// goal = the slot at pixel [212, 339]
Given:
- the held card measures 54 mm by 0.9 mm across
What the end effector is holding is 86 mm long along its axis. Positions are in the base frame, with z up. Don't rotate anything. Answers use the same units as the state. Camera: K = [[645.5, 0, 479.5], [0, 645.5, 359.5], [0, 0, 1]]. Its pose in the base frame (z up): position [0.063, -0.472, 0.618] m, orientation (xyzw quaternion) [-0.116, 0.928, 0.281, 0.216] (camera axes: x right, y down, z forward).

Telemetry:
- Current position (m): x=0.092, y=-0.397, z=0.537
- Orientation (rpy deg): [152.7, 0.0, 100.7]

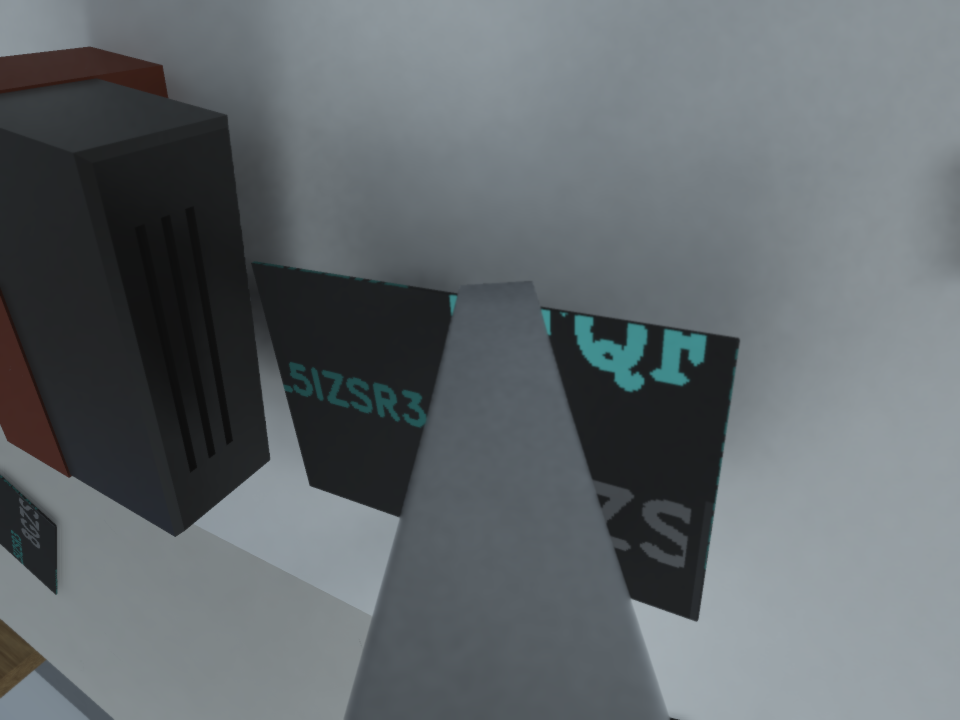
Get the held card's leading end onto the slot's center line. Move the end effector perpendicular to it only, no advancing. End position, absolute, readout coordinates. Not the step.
x=0.092, y=-0.407, z=0.543
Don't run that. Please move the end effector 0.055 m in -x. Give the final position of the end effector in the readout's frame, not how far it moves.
x=0.037, y=-0.397, z=0.537
